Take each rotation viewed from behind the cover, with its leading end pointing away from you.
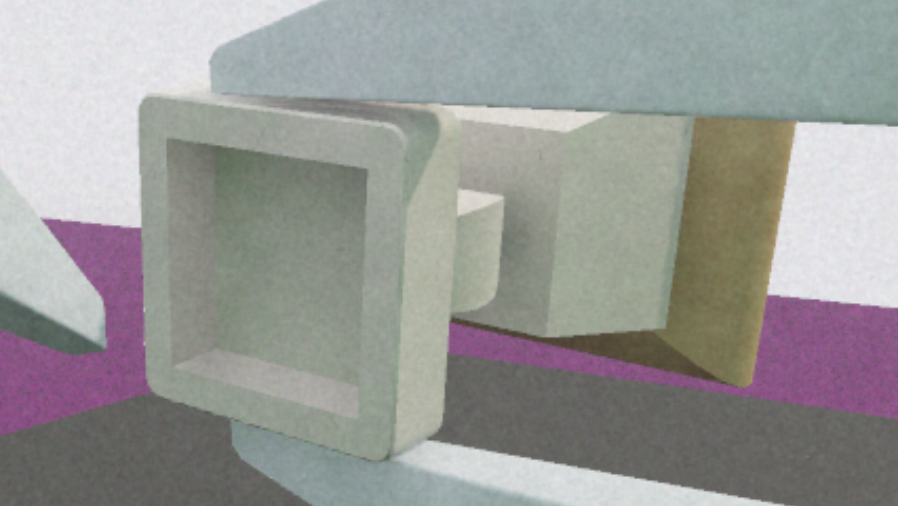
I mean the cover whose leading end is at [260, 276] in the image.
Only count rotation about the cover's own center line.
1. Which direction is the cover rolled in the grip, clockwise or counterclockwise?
Counterclockwise
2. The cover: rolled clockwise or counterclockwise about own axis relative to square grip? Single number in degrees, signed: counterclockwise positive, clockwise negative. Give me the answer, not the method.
4
